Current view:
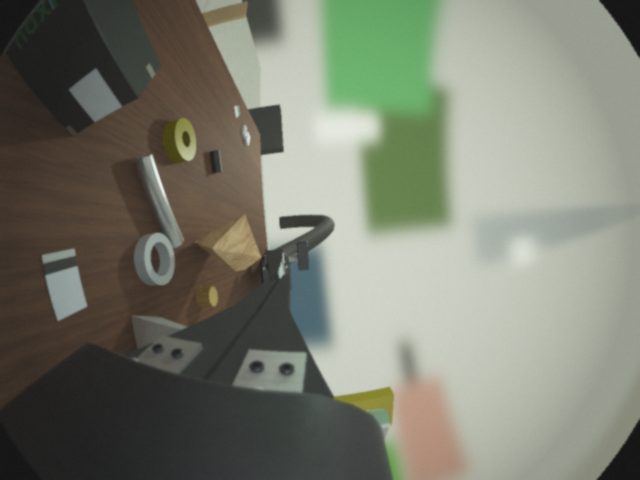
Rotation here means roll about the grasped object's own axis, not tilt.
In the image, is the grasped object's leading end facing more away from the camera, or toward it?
away
